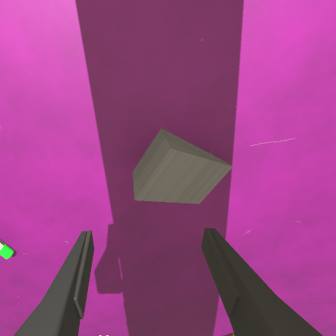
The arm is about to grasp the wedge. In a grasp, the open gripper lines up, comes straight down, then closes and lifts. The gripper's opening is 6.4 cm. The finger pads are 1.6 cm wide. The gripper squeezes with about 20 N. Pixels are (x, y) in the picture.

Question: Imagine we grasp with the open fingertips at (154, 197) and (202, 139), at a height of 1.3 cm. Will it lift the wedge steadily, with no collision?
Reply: Yes
